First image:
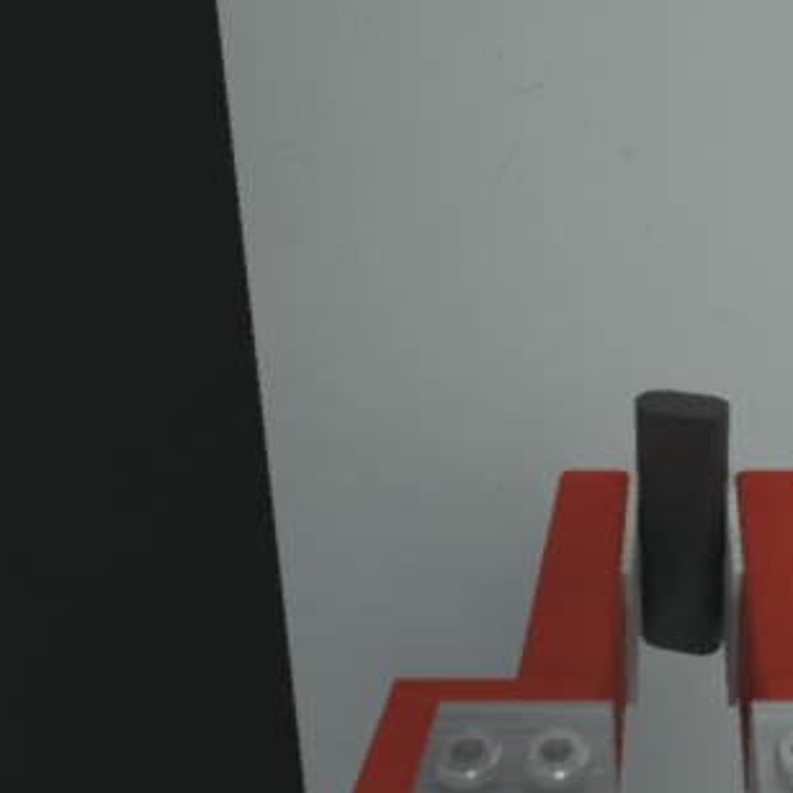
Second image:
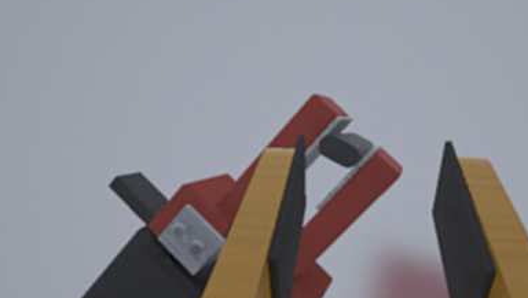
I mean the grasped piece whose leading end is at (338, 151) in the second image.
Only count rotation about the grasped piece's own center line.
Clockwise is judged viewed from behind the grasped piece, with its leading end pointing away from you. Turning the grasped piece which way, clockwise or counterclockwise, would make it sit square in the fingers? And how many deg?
Counterclockwise, 17 degrees
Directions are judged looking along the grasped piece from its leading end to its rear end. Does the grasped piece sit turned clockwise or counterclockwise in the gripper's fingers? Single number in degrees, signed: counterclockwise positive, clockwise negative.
17
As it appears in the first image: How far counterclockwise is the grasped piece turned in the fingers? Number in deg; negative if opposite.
-17
